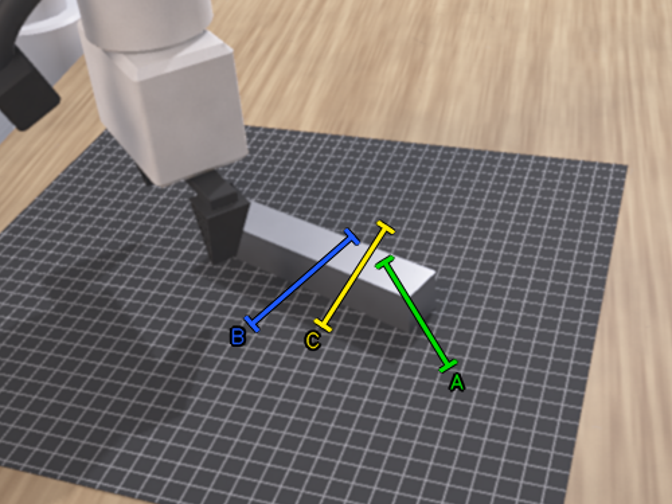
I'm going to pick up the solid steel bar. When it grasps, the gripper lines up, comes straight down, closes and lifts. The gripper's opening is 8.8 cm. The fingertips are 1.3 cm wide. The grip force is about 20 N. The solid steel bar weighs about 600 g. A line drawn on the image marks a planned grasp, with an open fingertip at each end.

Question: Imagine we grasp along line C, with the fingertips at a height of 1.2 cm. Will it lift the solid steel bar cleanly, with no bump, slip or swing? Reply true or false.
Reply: false
